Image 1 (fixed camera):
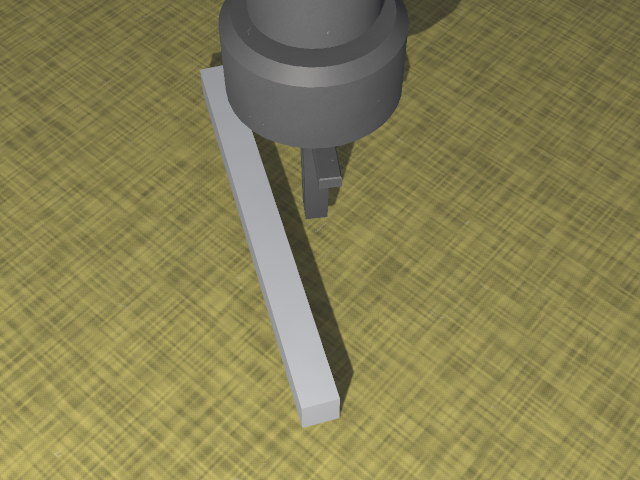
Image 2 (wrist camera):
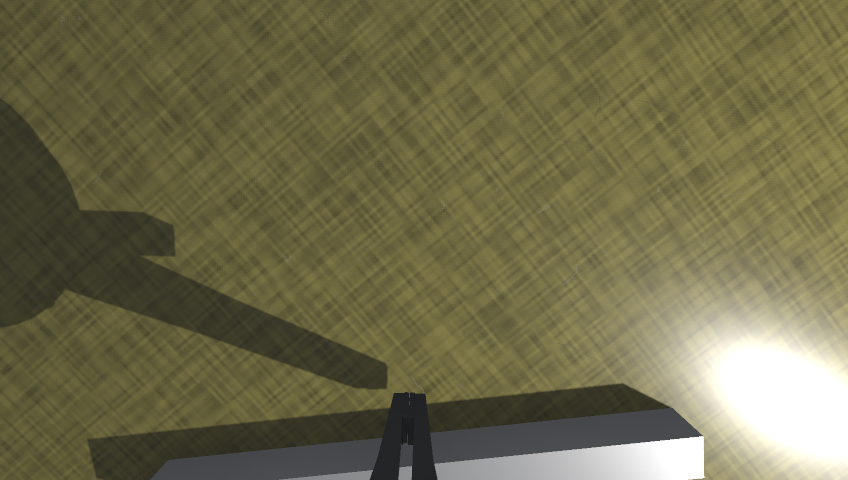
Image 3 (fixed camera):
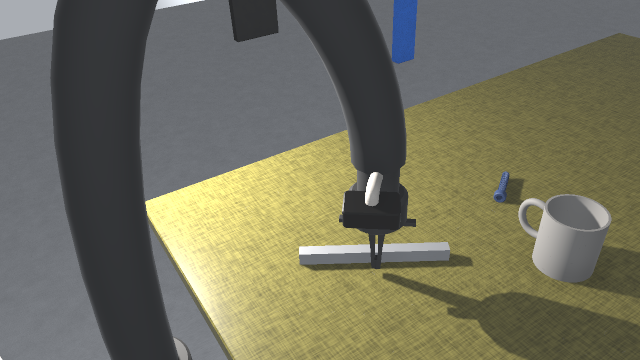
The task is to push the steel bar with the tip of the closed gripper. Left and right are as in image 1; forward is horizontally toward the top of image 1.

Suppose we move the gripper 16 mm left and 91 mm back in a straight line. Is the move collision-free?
No
